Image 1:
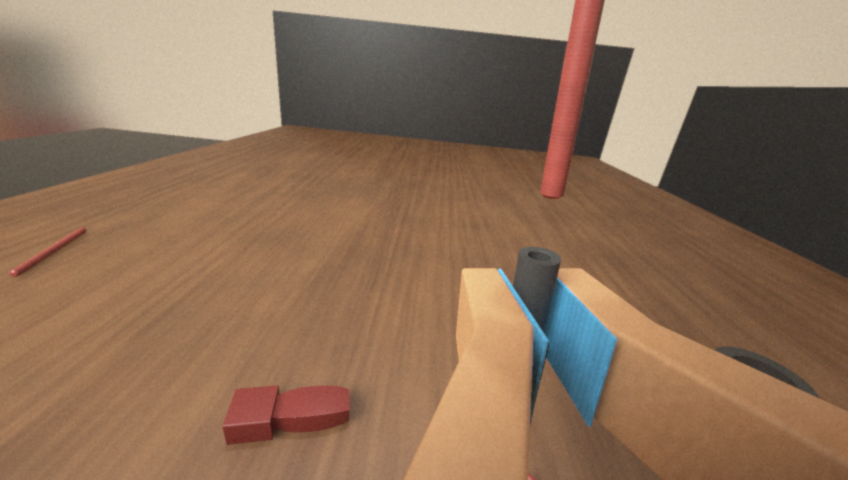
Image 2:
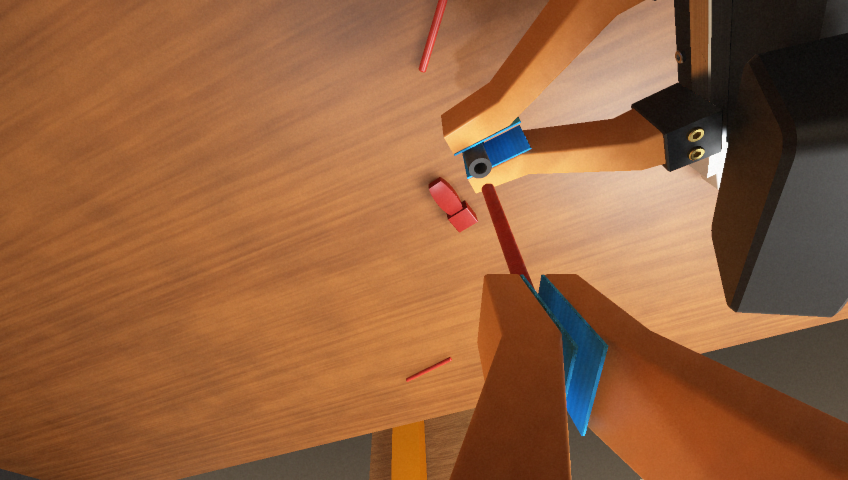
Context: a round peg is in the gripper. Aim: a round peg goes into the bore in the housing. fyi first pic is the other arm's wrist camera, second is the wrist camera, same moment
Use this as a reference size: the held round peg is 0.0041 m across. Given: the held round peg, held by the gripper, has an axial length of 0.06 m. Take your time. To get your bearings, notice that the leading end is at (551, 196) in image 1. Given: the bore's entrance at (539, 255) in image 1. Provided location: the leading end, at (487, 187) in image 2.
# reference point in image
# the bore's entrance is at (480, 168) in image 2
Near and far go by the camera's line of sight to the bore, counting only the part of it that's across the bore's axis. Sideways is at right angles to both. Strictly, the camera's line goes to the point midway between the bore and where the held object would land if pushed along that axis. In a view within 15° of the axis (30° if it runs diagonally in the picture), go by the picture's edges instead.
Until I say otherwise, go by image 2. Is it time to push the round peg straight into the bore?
Yes. It's lined up and straight, so guide it straight in.
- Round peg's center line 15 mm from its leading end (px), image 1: (568, 108)
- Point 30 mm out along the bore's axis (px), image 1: (573, 88)
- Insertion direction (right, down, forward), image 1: [-0.04, 0.91, 0.41]
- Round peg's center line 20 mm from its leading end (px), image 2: (502, 227)
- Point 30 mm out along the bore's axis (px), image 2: (500, 222)
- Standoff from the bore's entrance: 12 mm
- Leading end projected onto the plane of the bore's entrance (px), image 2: (480, 168)
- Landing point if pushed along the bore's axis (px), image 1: (539, 255)
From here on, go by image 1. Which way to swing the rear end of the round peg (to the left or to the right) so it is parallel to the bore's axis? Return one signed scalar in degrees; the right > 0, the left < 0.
0.3
